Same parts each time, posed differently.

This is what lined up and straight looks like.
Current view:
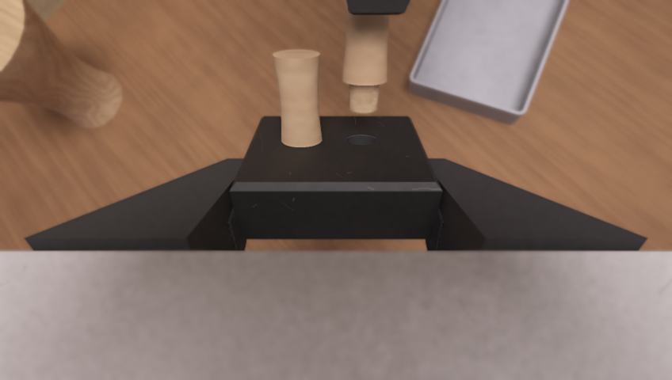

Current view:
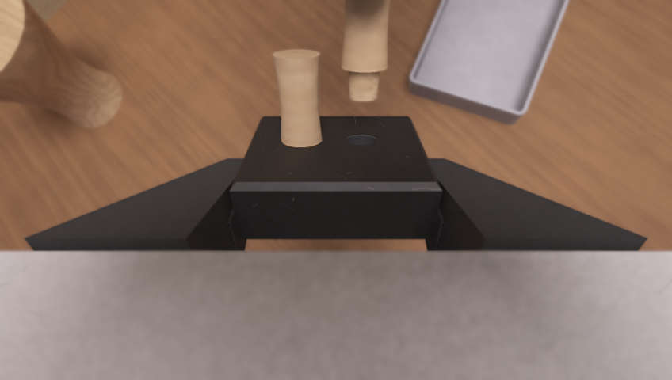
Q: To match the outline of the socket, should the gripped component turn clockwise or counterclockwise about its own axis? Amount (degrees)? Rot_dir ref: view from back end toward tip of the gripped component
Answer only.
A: 0 degrees

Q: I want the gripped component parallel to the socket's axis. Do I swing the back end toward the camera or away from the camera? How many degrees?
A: 0 degrees

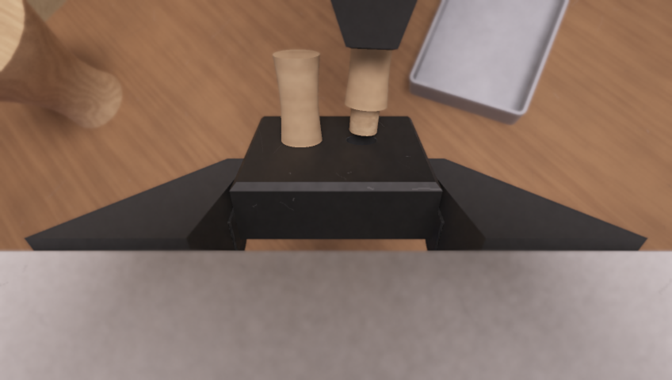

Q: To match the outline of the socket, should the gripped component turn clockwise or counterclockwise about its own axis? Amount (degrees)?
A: Counterclockwise, 10 degrees

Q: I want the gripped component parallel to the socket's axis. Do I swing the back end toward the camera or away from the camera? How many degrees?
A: Toward, 1 degree

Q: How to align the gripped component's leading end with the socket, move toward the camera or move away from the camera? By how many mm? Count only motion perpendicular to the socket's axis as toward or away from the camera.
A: 0 mm

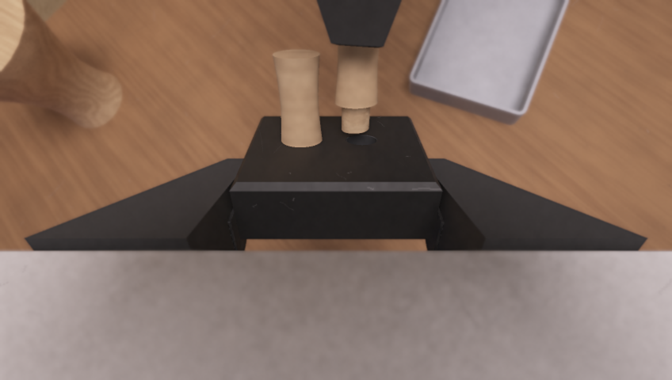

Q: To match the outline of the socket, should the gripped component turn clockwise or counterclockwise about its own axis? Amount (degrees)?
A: Clockwise, 12 degrees

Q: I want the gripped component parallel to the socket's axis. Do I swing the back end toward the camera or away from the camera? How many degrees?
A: 0 degrees

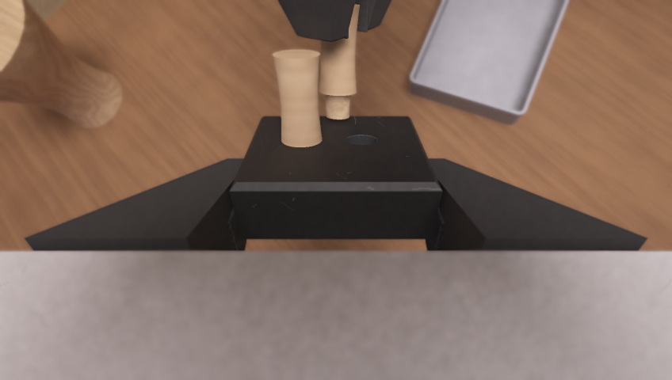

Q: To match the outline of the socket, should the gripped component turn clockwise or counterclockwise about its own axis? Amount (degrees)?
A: Counterclockwise, 10 degrees

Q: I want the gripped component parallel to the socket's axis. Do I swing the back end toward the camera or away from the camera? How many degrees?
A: Toward, 4 degrees

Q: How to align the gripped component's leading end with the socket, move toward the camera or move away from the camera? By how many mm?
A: Toward, 13 mm

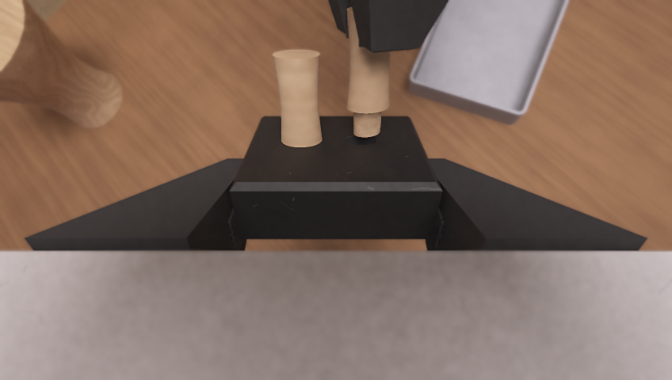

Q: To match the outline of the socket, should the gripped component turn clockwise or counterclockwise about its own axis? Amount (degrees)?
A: Clockwise, 14 degrees

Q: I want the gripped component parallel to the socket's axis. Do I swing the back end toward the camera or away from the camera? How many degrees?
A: Away, 2 degrees

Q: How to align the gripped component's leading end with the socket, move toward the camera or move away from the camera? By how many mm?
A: 0 mm

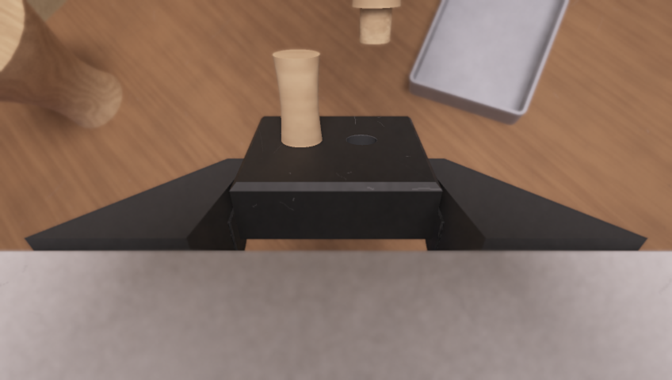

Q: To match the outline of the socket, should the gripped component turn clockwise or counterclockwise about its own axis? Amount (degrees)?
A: Clockwise, 6 degrees

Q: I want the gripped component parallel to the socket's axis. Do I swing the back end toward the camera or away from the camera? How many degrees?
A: Toward, 2 degrees

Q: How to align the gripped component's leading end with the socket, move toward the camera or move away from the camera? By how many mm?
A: Toward, 3 mm

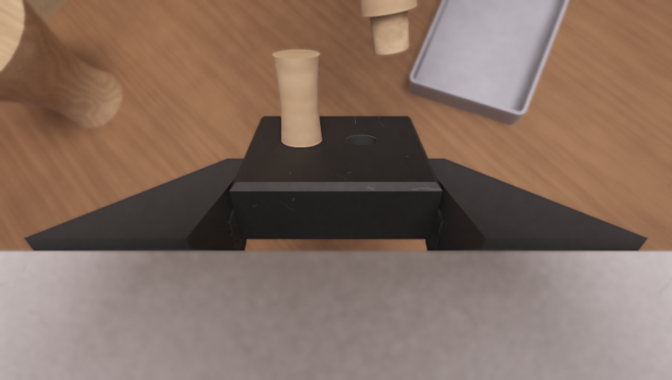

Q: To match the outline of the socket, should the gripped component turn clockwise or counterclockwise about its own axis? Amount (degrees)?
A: Clockwise, 2 degrees

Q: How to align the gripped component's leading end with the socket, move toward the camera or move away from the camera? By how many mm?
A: Away, 8 mm
